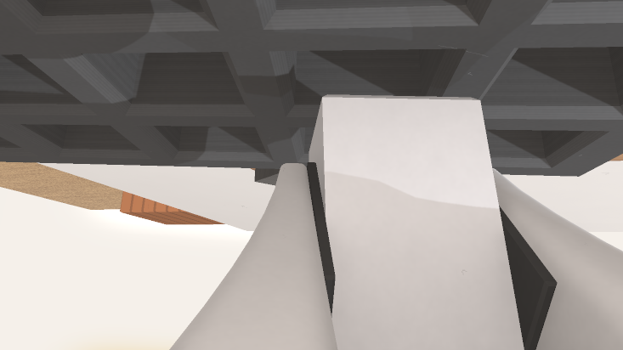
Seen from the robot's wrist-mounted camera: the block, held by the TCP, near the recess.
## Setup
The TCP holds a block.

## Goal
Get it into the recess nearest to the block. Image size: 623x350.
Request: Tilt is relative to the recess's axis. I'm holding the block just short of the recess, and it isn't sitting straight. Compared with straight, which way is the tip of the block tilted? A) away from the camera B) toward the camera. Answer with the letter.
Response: A
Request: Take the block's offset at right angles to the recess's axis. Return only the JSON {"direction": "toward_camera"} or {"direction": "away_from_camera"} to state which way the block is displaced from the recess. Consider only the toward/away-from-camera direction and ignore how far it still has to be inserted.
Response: {"direction": "toward_camera"}
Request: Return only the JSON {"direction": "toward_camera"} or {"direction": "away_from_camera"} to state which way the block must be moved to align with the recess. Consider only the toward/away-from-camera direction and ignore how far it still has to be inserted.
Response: {"direction": "away_from_camera"}
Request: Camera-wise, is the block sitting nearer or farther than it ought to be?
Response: nearer
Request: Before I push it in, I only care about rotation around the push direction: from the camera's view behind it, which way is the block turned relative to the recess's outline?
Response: Clockwise
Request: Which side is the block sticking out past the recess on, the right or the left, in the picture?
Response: right
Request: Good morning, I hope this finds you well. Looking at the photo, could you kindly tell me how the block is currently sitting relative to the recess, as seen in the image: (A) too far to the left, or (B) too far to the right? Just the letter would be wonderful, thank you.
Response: B
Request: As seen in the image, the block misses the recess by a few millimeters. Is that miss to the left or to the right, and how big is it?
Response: To the right, 3.8 mm
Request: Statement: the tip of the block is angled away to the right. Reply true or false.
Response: false
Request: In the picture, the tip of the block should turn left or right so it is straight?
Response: right
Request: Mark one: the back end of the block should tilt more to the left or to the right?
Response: left
